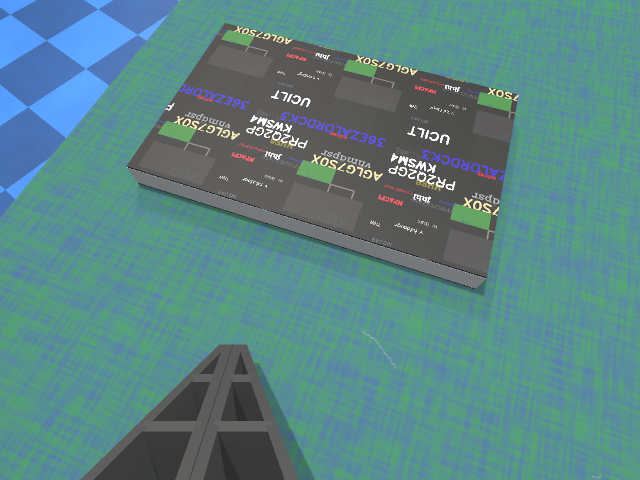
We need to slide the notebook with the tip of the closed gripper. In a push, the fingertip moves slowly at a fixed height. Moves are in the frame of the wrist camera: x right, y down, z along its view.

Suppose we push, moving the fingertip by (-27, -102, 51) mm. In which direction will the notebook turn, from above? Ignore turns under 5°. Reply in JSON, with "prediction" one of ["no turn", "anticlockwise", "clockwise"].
{"prediction": "clockwise"}

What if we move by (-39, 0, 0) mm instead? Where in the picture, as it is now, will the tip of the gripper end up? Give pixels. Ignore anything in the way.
(118, 362)

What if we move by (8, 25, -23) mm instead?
(246, 477)

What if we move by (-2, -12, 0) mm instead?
(230, 325)
